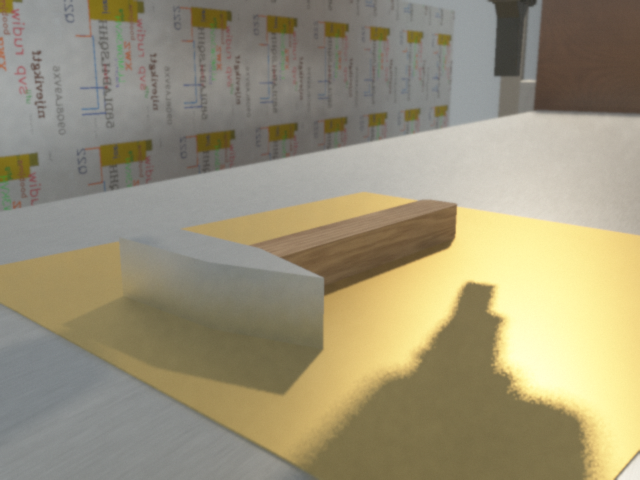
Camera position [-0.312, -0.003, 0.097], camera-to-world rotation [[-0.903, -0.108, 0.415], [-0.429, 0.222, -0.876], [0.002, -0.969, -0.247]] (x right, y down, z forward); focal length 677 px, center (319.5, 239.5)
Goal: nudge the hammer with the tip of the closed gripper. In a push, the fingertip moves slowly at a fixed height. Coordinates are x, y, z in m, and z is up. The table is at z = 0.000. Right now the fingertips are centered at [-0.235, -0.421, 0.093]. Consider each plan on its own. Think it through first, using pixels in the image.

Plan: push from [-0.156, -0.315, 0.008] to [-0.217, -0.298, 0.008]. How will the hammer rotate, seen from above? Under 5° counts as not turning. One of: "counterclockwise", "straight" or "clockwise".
Center of mass: [225, 274]
Path: [306, 241] to [407, 263]
Looking along the push, its line passes 0.080 m left of the center of mass.
Pushing on the left turns it clockwise.
Answer: clockwise

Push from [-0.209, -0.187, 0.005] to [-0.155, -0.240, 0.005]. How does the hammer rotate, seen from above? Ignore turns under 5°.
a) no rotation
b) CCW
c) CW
Center of mass: [225, 274]
Path: [276, 351] to [227, 285]
Looking along the push, its line passes 0.003 m right of the center of mass.
The fingertip meets that side 44° from head-on, so it slides along it, and the force ends up right of the center of mass.
That turns it counterclockwise.
Answer: b

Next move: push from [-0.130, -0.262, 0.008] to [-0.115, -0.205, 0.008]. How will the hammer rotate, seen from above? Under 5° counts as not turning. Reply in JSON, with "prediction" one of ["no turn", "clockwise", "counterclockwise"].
Center of mass: [225, 274]
Path: [208, 259] to [99, 288]
Looking along the push, its line passes 0.036 m right of the center of mass.
Pushing on the right turns it counterclockwise.
Answer: {"prediction": "counterclockwise"}

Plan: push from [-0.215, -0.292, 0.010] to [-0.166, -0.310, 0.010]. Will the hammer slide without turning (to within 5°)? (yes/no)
Center of mass: [225, 274]
Path: [397, 262] to [318, 242]
Looking along the push, its line passes 0.076 m right of the center of mass.
Pushing on the right turns it counterclockwise.
Answer: no

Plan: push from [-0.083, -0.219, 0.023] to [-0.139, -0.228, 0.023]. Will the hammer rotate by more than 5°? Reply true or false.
Center of mass: [225, 274]
Path: [64, 239] to [179, 249]
The line of the push goes through the center of mass.
That leaves almost no lever to turn it.
Answer: false

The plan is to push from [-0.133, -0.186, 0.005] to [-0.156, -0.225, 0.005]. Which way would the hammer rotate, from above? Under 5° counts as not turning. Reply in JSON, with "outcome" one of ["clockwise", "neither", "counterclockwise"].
Center of mass: [225, 274]
Path: [100, 317] to [210, 296]
The line of the push goes through the center of mass.
That leaves almost no lever to turn it.
Answer: {"outcome": "neither"}

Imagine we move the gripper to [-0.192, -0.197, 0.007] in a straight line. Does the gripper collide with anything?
Path of the gripper's tip: [506, 76] to [248, 327]
Height above the table: 0.093 m to 0.007 m
After 0.211 m, a finger hits the hammer at [280, 258].
Answer: Yes.

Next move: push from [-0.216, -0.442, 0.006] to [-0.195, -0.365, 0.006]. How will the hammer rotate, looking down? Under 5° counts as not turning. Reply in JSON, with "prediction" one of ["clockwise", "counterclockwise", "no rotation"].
Center of mass: [225, 274]
Path: [473, 211] to [406, 232]
Looking along the push, its line passes 0.001 m right of the center of mass.
That leaves almost no lever to turn it.
Answer: {"prediction": "no rotation"}
